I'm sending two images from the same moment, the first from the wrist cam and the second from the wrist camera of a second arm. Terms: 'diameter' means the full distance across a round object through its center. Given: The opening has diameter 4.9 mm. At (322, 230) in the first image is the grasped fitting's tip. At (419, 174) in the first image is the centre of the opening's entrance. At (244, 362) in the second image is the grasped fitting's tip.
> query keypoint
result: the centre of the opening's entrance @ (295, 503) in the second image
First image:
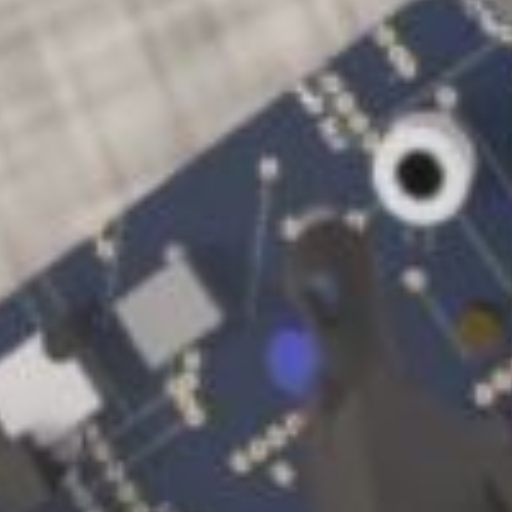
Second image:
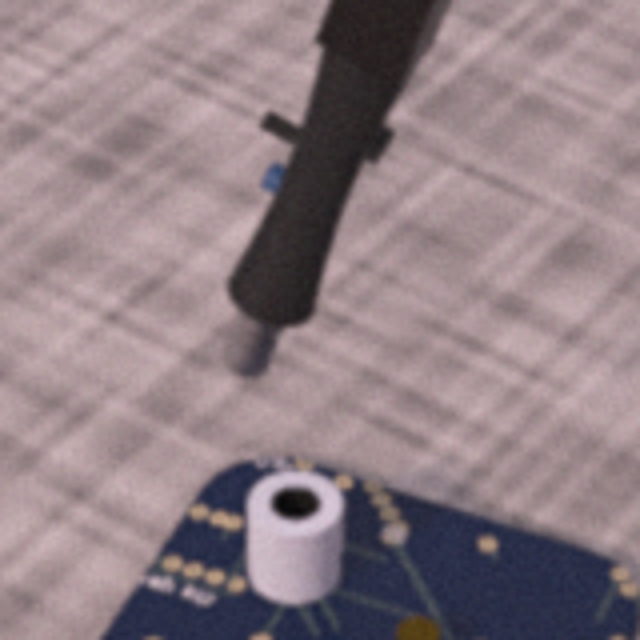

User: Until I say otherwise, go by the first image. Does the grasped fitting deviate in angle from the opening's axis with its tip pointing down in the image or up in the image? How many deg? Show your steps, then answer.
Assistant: Tip at (322, 230)
20 mm back along its center line: (348, 332)
If it were straight, that would be at (282, 287)
The difference has a component of 42.2 px down in the image
At about 14.16 px/mm, that's 42.2 / 14.16 = 3.0 mm
Its tail end leans asin(3.0 / 20) = 9° that way, so its tip points up in the image
Final answer: up, 9 degrees

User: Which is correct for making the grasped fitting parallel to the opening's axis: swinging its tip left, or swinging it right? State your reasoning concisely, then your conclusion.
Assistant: Tip at (322, 230)
20 mm back along its center line: (348, 332)
If it were straight, that would be at (282, 287)
The difference has a component of 64.2 px right
At about 13.26 px/mm, that's 64.2 / 13.26 = 4.8 mm
Its tail end leans asin(4.8 / 20) = 14° that way, so its tip points left
Final answer: right

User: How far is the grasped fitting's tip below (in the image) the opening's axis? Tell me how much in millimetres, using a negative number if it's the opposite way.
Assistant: +1.0
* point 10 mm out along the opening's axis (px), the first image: (407, 195)
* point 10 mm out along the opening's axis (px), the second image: (296, 425)
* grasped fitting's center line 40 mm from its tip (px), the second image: (387, 9)
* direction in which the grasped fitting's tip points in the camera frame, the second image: [-0.38, 0.69, 0.62]
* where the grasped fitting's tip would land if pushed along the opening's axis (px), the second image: (244, 532)
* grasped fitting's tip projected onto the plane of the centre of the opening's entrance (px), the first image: (356, 182)
